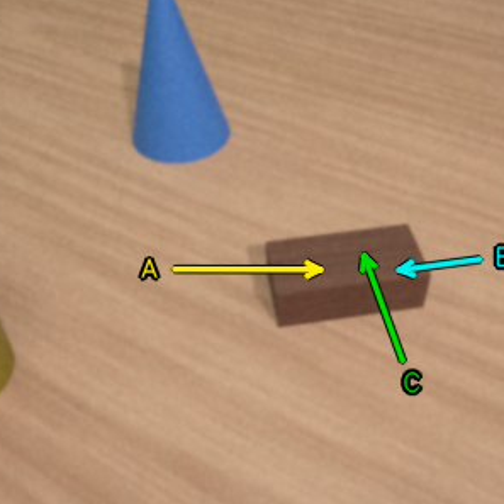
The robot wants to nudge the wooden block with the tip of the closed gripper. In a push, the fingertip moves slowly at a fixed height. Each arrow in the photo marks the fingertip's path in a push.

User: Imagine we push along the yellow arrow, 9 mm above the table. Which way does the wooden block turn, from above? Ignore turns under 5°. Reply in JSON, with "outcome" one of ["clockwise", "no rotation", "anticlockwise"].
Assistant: {"outcome": "no rotation"}
